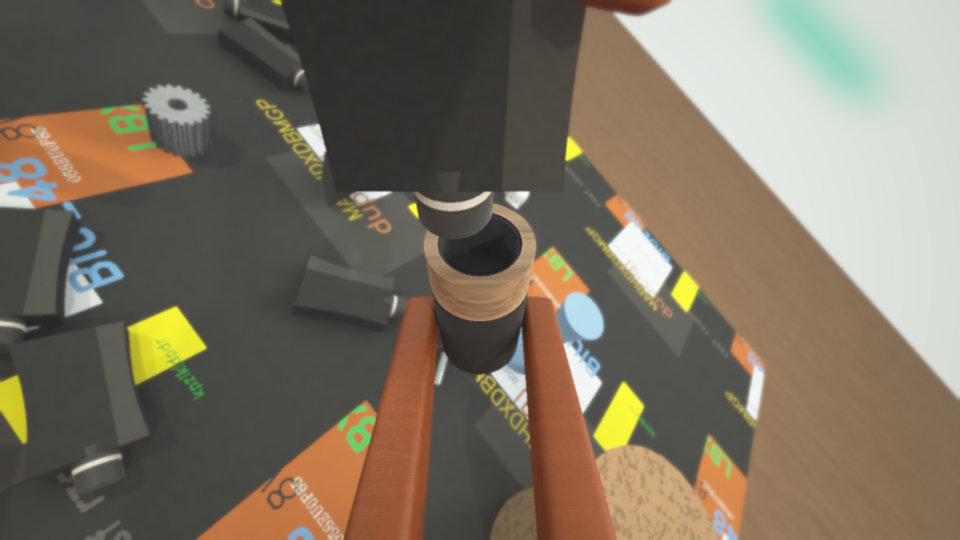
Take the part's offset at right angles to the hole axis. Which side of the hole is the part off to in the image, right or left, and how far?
Left, 3.6 mm

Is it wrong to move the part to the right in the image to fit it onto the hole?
No

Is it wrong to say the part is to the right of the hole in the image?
Yes
